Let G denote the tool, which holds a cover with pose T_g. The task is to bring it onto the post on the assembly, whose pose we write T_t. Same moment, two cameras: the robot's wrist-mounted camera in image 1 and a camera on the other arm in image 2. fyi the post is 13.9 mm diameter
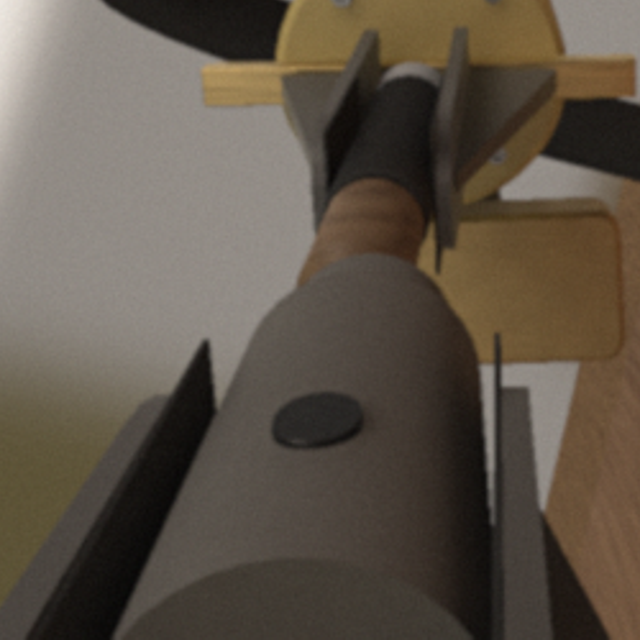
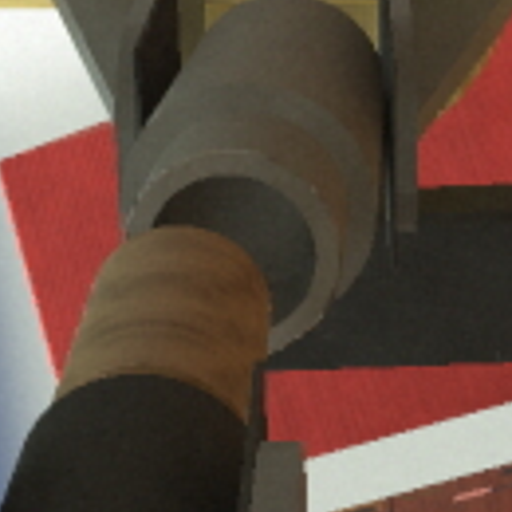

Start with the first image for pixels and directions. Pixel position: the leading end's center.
(371, 331)
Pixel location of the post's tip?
(351, 300)
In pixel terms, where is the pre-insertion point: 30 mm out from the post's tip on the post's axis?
(295, 482)
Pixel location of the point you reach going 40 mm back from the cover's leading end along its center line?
(319, 618)
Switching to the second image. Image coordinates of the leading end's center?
(231, 256)
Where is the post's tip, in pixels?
(182, 298)
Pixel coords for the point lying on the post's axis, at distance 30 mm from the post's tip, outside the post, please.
(216, 146)
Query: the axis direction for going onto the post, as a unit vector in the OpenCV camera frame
[-0.01, 0.24, -0.97]
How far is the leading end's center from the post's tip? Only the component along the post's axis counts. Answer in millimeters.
6.7 mm
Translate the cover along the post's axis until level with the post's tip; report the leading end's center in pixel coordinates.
(224, 297)
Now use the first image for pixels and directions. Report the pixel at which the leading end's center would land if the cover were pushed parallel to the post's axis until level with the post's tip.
(379, 300)
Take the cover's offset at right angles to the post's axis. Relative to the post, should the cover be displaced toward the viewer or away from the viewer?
Away from the viewer
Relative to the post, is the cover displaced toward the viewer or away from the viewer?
Toward the viewer
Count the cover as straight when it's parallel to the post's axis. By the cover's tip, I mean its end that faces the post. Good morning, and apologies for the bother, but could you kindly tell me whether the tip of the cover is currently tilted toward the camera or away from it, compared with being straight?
Away
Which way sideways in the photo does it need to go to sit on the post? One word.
left
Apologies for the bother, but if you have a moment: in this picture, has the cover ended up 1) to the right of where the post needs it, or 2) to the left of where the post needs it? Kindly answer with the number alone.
1
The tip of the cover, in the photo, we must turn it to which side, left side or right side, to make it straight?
right
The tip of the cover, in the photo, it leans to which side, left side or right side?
left
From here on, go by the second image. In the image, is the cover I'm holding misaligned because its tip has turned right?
No
